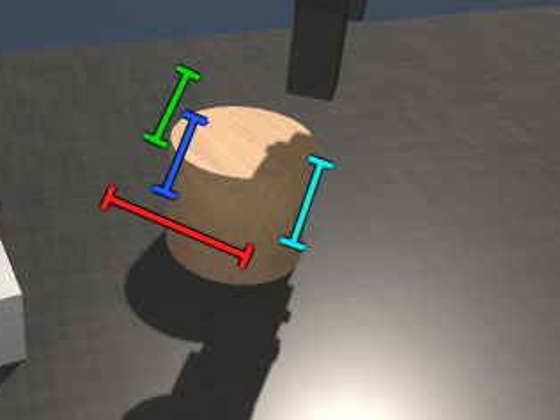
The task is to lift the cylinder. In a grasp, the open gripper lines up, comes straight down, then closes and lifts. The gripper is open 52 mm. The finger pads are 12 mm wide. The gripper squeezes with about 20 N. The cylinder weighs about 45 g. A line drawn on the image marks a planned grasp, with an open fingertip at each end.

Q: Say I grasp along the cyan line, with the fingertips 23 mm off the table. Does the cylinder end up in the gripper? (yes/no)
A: no
